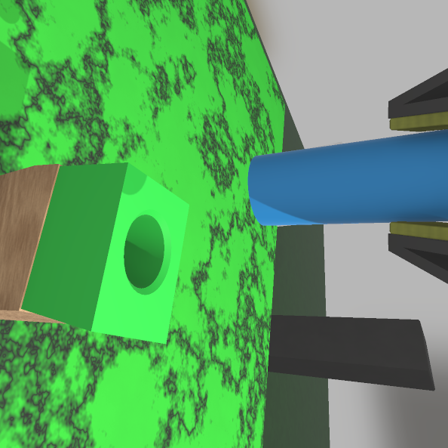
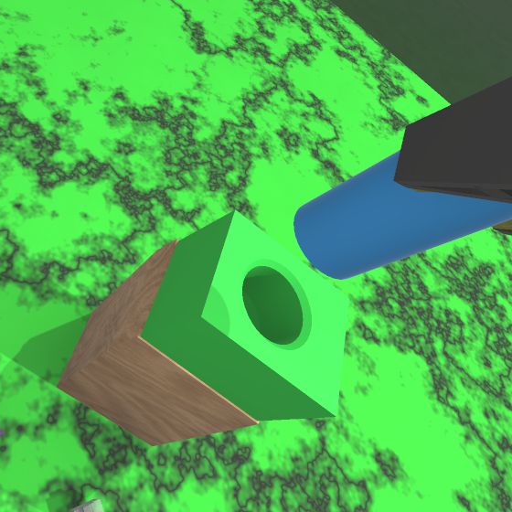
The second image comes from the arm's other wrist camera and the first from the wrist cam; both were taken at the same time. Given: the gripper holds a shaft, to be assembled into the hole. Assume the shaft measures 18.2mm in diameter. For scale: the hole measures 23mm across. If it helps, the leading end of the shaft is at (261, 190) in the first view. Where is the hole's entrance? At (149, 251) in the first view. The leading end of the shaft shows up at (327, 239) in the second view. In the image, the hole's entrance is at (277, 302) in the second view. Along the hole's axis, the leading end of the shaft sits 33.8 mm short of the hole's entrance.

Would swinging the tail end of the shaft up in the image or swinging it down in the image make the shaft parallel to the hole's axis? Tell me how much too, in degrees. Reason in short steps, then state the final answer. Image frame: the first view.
Tip at (261, 190)
30 mm back along its center line: (408, 178)
If it were straight, that would be at (409, 190)
The difference has a component of 12.0 px up in the image
At about 4.75 px/mm, that's 12.0 / 4.75 = 2.5 mm
Its tail end leans asin(2.5 / 30) = 5° that way, so its tip points down in the image
Answer: down, 5°
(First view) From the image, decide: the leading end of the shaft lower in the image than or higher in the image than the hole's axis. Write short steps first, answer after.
Tip at (261, 190), hole at (149, 251)
Gap along the axis ≈ 33.8 mm
Pushed straight in, it lands at (151, 190)
Its miss has a component of 61.3 px up in the image
Scale that way ≈ 3.2 px/mm
Offset = 61.3 / 3.2 = 19.2 mm
Answer: higher
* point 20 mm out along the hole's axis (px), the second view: (337, 284)
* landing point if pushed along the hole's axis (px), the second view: (224, 280)
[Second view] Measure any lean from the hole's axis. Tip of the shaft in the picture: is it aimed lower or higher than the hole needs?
lower
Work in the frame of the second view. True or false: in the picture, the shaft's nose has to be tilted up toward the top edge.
True
